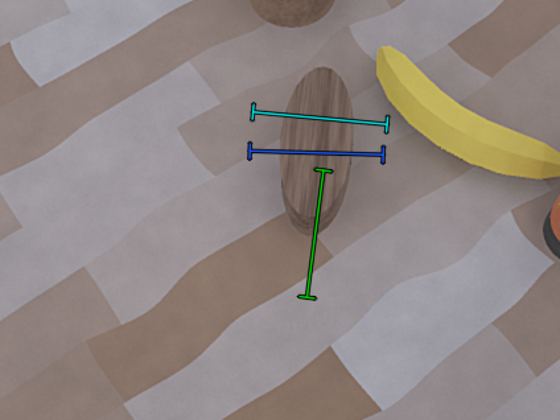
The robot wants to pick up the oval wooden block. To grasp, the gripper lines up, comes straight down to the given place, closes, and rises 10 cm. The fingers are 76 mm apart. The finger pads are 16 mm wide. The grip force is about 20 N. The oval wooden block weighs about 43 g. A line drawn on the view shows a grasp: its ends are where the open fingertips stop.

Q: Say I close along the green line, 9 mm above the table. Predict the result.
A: A finger hits the oval wooden block on the way in.
